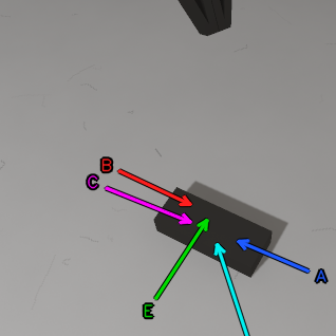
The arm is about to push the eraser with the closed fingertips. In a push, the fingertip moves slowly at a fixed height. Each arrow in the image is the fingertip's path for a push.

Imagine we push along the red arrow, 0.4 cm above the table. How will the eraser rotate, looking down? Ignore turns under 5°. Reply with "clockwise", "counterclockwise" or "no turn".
clockwise
